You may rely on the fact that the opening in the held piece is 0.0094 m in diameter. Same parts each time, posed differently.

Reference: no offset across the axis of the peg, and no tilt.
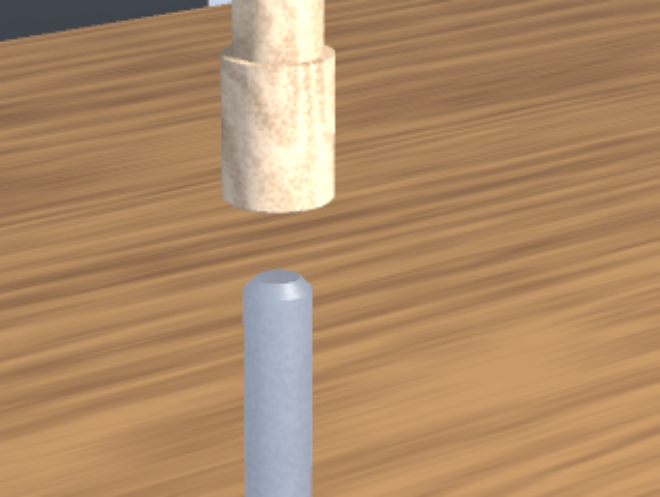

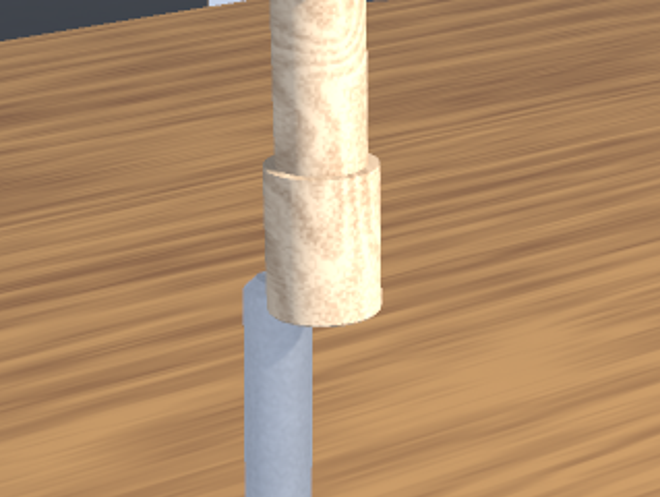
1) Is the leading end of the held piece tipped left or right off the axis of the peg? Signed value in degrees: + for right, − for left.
+2
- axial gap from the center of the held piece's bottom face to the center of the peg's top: 0.3 mm

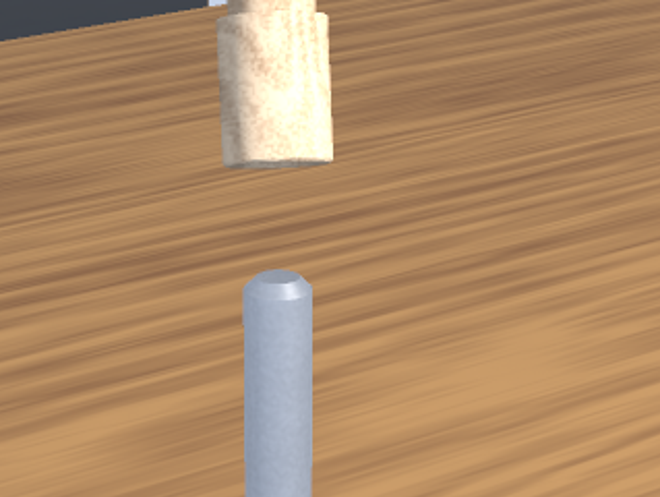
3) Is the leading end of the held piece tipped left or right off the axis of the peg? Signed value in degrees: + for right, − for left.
+2
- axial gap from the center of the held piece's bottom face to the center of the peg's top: 12.7 mm

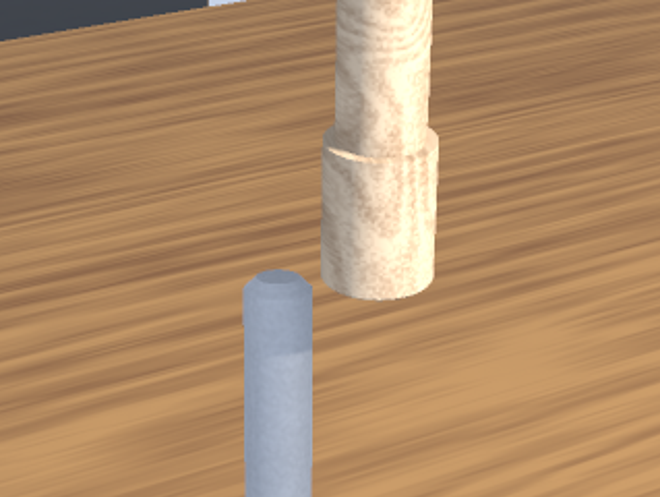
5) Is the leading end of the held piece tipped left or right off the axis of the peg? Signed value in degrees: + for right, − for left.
0
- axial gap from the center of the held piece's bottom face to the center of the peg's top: 2.4 mm
